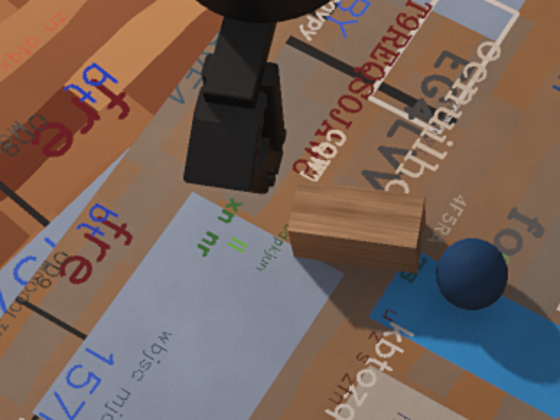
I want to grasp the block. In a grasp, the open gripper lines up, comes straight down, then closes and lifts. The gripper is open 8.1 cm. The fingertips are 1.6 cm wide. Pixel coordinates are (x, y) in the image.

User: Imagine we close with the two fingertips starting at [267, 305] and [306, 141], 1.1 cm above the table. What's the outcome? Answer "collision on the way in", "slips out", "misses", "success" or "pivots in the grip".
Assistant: success
